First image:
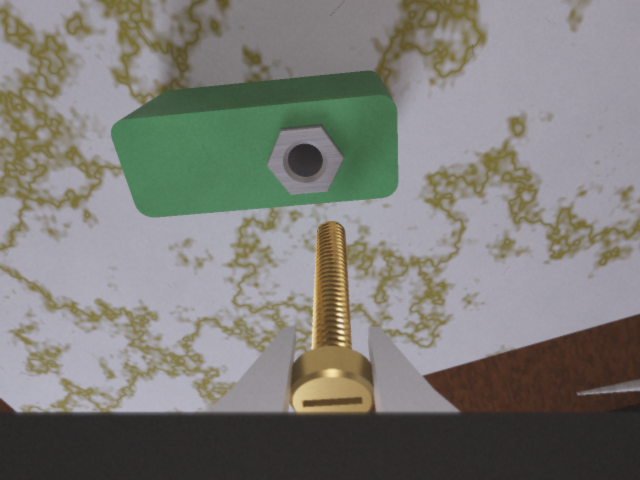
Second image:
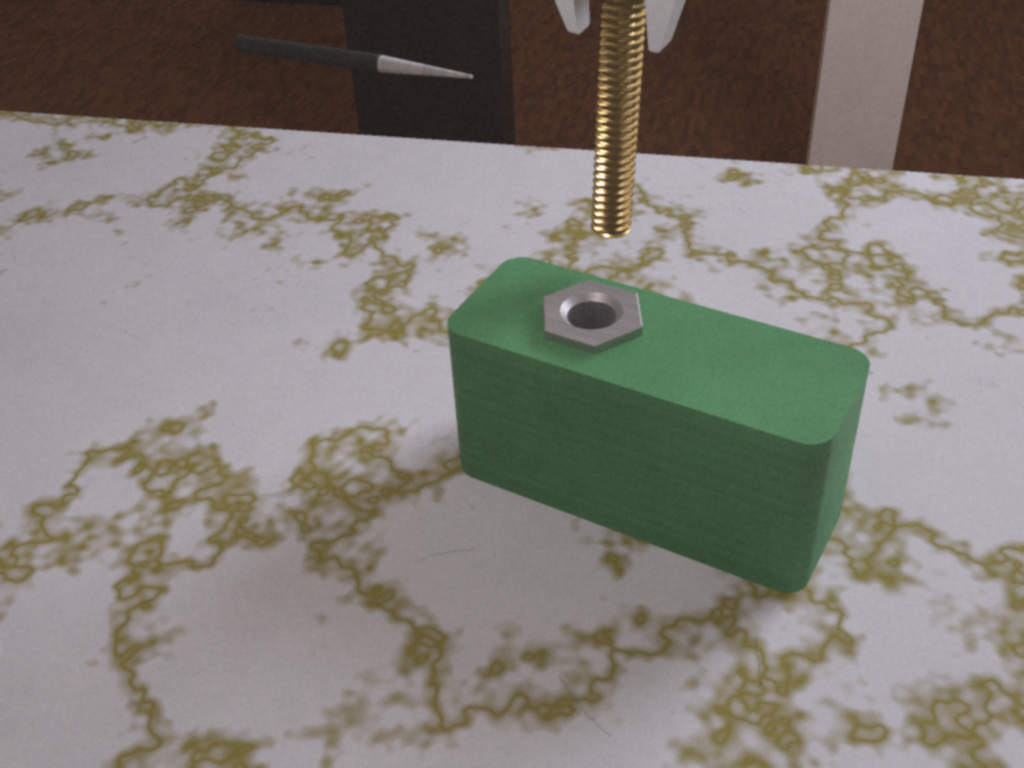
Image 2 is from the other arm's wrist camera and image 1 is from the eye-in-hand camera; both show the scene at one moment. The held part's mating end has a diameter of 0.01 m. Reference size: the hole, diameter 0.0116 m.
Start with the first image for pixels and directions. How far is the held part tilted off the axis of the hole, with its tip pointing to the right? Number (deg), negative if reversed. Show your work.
Tip at [331, 232]
50 mm back along its center line: [331, 345]
If it were straight, that would be at [331, 333]
The difference has a component of 1.3 px to the right
At about 4.12 px/mm, that's 1.3 / 4.12 = 0.3 mm
Its back end leans asin(0.3 / 50) = 0° that way
=> 0
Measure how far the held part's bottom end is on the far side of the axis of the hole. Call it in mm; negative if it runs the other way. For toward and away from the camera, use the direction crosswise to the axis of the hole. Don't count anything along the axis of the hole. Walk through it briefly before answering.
The first image: tip at [331, 232], hole at [305, 162]
The second image: tip at [610, 229], hole at [591, 310]
Let g be the gap along the axis, d the offset away from the first image's camera, and s the offset to the right in the first image
s ≈ 9.9 mm
In the first image it looks 21.8 mm out along the axis: 0.34 g + 0.93 d - 0.09 s = 21.8
In the second image it looks 19.5 mm out along the axis: 0.81 g + 0.48 d + 0.34 s = 19.5
Solving: g = 7.0 mm, d = 21.9 mm
=> 21.9
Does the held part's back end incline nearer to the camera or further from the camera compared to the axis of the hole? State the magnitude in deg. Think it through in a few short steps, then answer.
If it were straight, the held part would be seen about 29° from end-on
It's seen about 34° from end-on
Its back end leans 34 - 29 = 5° further from the camera, so its tip points nearer to the camera
=> 5° further
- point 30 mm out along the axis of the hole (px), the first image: [299, 200]
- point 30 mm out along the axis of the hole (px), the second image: [591, 197]
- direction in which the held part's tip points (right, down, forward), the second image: [-0.01, 0.81, 0.58]
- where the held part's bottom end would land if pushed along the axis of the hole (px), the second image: [610, 254]
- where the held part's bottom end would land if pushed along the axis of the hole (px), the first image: [331, 222]
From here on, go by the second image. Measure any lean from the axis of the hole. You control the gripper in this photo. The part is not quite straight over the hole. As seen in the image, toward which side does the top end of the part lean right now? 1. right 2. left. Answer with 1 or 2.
1
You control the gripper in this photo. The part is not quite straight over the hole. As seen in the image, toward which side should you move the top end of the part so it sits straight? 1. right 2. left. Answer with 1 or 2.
2
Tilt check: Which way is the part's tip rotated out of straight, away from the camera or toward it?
The tip is rotated 4° toward the camera.
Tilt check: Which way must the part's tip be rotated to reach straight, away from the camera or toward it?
The tip must be rotated 4° away from the camera.
